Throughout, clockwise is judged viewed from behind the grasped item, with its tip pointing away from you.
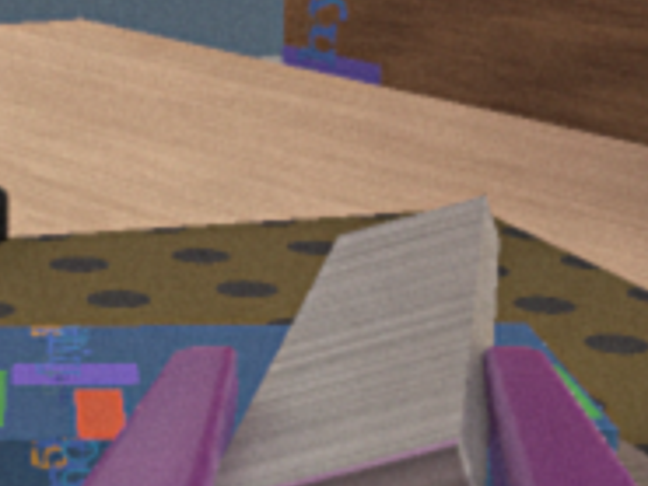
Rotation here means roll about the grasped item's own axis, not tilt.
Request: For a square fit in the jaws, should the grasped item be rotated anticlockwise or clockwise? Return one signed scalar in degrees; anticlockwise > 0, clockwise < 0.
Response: -16.7
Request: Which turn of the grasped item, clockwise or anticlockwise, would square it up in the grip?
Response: Clockwise
